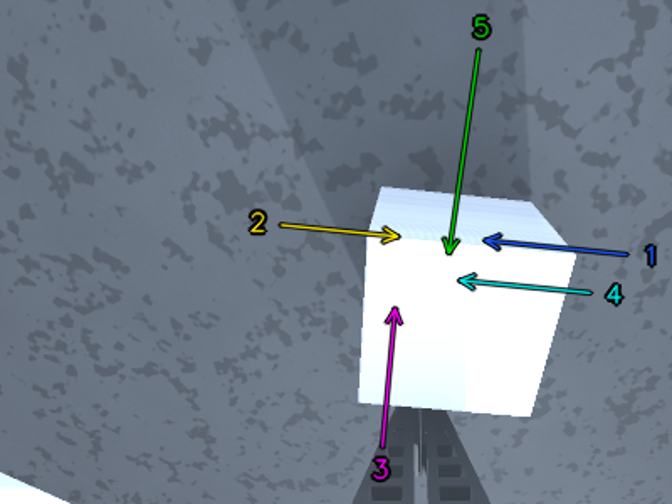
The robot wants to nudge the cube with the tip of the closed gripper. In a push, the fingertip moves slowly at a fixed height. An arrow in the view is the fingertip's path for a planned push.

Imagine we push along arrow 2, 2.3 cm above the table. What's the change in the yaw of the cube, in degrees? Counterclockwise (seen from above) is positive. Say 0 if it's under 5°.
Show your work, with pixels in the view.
The push goes from (281, 225) to (397, 236).
In the view, it goes mostly right.
The center of mass is at (451, 294).
The push's line passes above the center of mass.
Pushing right, above the center of mass, turns it clockwise.
Answer: -16
